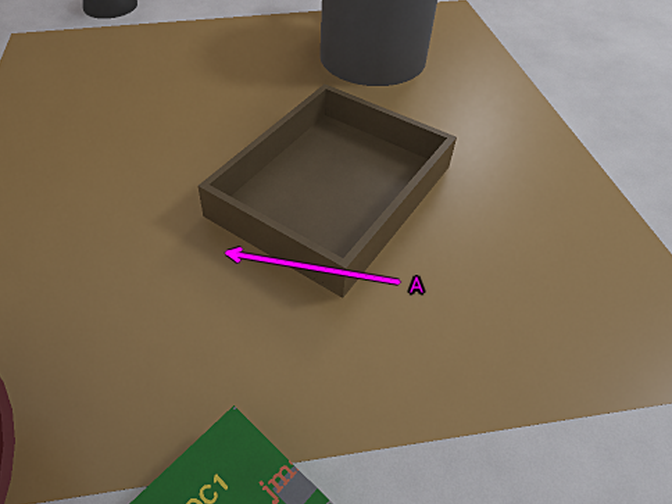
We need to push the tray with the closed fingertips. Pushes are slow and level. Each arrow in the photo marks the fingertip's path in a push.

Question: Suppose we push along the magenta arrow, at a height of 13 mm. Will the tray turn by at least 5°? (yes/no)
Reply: yes
